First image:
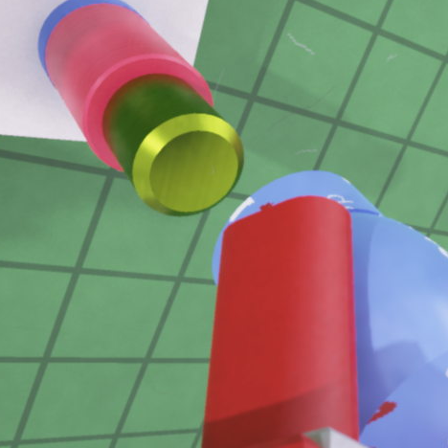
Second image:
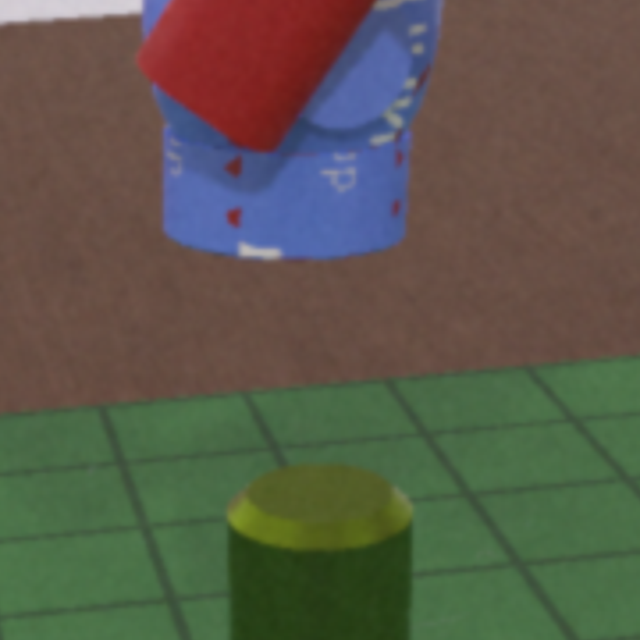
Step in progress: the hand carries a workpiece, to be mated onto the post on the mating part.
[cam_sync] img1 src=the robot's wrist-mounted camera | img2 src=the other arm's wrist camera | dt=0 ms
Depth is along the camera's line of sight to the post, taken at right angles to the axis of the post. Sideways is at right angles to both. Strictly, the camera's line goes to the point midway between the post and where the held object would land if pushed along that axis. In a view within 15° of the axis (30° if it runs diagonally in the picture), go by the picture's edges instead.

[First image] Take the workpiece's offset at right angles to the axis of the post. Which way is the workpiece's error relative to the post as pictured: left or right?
Right

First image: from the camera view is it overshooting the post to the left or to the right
to the right

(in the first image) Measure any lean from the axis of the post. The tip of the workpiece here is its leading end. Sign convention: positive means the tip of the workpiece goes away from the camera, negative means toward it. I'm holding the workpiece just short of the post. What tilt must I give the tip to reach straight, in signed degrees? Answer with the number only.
4
